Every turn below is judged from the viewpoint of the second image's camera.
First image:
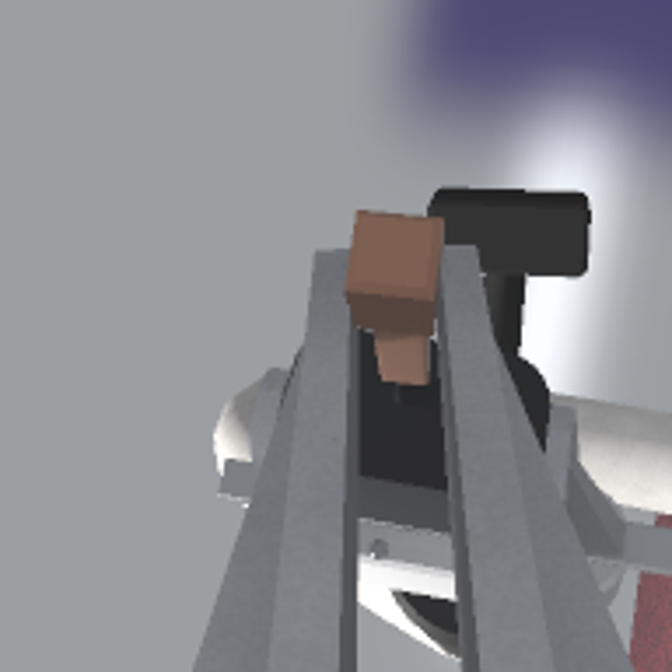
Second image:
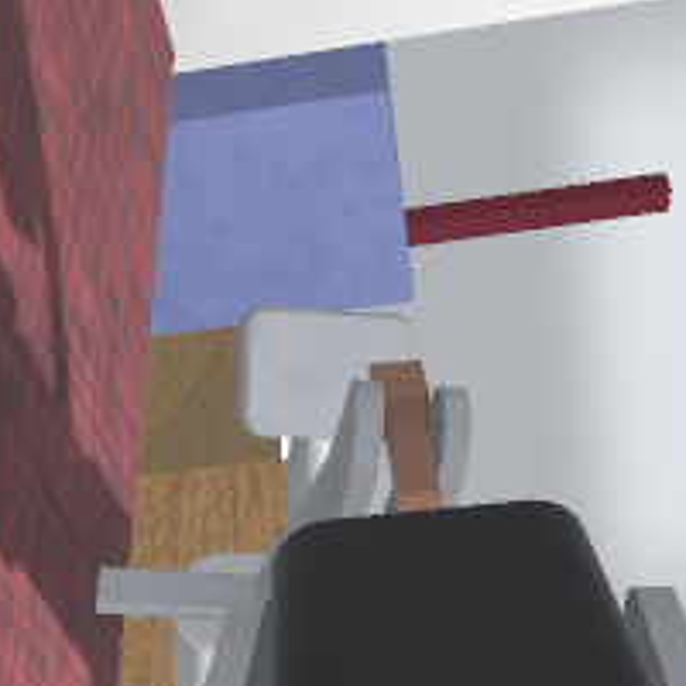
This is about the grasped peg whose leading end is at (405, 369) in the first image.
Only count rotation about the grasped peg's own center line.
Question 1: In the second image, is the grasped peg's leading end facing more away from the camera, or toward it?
Toward

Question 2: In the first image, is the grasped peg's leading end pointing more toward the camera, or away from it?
Away
